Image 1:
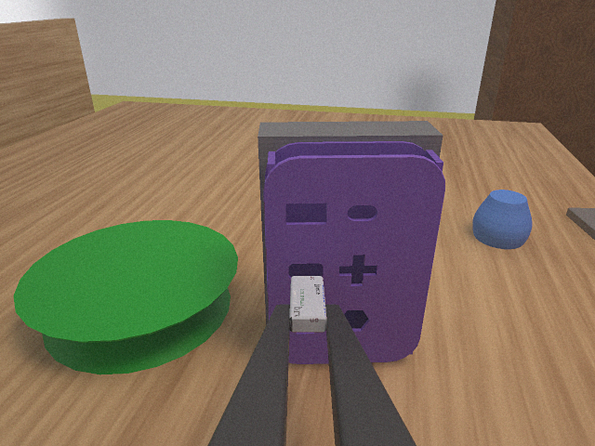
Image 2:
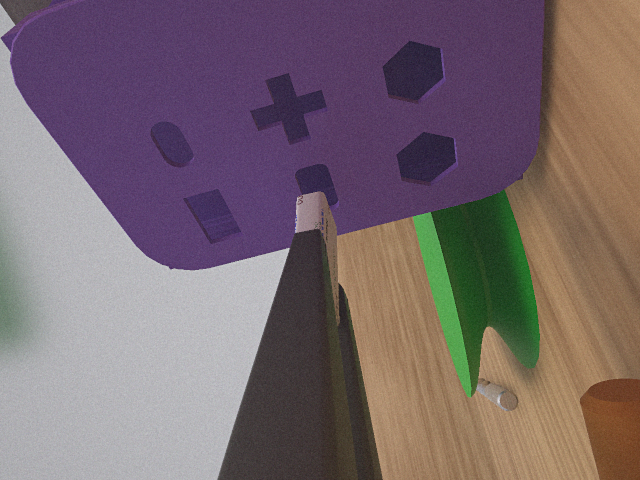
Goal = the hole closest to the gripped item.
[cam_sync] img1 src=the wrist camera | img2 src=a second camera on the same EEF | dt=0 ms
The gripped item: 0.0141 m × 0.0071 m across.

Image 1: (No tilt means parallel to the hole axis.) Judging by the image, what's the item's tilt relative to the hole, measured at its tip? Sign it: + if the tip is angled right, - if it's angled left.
2°

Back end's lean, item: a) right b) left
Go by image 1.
b

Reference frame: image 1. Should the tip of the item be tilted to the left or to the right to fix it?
The tip should be tilted to the left.

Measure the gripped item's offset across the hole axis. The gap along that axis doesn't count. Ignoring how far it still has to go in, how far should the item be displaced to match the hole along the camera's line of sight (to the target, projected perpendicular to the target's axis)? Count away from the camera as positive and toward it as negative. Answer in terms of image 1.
+0.7 mm

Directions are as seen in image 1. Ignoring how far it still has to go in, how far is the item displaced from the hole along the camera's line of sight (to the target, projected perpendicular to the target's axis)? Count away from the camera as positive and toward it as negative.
-0.7 mm

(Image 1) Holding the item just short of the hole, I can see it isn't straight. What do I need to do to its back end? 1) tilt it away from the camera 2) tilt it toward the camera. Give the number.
1

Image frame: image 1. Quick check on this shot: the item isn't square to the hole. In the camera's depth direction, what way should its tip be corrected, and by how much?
Toward the camera, 5°

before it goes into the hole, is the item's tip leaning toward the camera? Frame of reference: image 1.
no
